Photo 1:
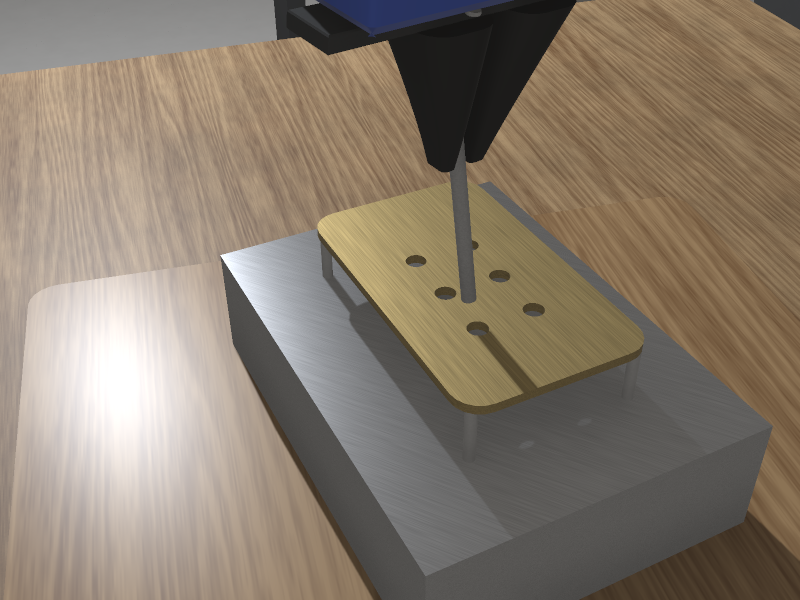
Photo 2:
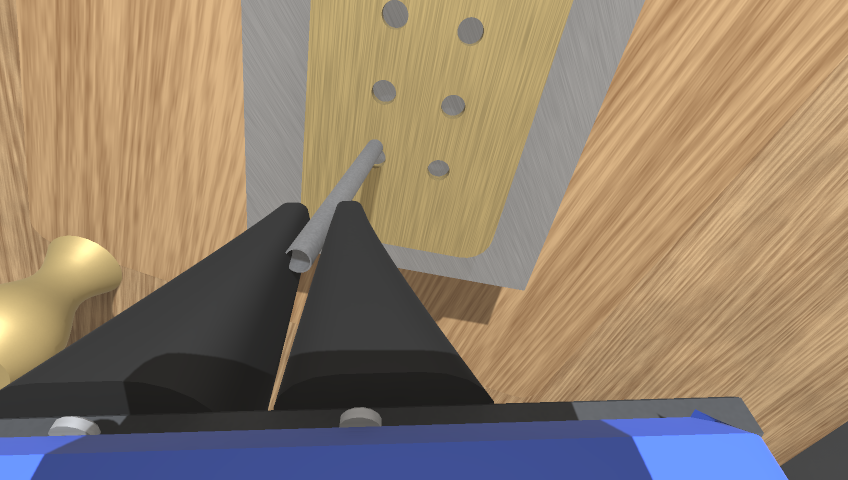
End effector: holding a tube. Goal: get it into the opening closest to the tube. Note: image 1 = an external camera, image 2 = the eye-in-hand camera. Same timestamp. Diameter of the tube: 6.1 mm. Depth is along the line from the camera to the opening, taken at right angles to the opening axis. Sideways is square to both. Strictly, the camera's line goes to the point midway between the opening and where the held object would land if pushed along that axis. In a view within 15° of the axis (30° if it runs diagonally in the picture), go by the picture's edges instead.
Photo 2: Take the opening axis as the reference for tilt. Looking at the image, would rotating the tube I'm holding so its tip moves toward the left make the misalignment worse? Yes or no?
No
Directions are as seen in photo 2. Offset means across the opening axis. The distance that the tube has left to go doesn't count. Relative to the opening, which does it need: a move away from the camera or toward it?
away
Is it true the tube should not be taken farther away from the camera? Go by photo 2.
No
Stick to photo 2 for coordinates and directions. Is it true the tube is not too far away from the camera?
Yes
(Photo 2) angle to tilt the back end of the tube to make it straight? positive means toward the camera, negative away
-3°
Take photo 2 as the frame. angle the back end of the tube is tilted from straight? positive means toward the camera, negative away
+3°
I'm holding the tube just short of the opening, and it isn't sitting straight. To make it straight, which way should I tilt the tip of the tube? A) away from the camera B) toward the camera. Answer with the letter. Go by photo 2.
B
